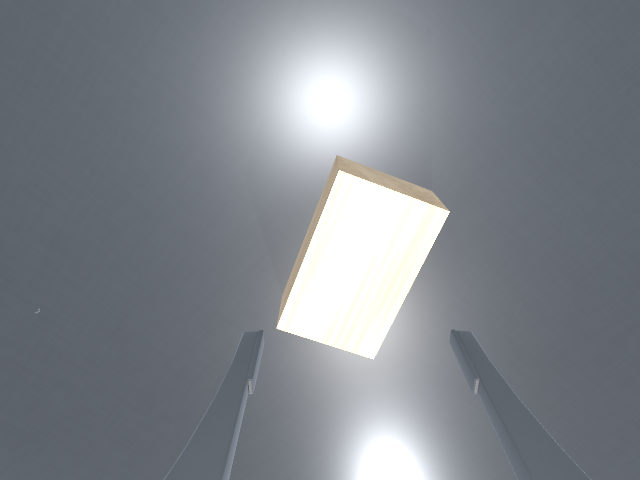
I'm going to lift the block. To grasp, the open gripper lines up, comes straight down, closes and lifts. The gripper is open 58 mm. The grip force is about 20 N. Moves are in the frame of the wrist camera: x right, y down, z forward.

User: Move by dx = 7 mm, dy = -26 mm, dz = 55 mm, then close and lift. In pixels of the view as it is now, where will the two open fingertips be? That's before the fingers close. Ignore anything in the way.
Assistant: [296, 248] and [427, 248]

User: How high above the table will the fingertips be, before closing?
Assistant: 16 mm

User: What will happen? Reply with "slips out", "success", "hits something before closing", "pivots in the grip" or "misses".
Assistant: success

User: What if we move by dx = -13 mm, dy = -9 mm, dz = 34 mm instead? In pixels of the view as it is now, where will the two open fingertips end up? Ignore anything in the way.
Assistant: [243, 293] and [390, 293]

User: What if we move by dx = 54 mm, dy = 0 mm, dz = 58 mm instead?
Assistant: [400, 306] and [529, 306]

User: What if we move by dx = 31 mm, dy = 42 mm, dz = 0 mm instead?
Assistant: [363, 471] and [549, 471]

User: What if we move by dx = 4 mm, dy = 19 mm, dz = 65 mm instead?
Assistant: [291, 345] and [416, 345]

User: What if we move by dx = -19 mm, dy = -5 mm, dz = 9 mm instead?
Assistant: [210, 316] and [383, 315]

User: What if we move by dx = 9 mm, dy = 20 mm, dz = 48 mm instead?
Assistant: [299, 358] and [436, 358]

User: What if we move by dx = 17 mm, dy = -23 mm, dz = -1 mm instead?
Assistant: [317, 264] and [504, 263]
